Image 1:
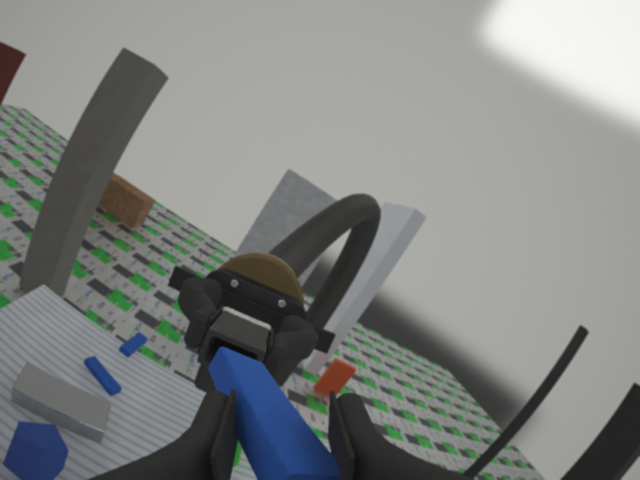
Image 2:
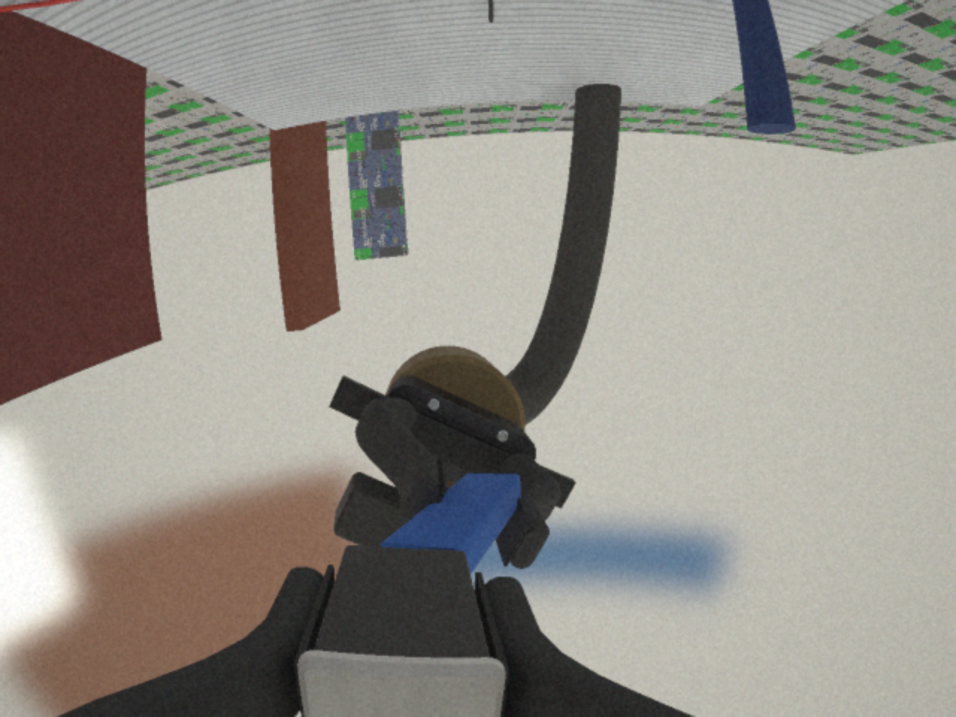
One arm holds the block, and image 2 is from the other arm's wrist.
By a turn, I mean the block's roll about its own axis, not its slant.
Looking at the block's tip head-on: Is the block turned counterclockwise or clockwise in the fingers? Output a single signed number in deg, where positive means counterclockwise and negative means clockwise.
33

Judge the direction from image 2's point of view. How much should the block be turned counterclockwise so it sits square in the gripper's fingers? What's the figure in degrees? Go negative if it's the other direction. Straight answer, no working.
-33
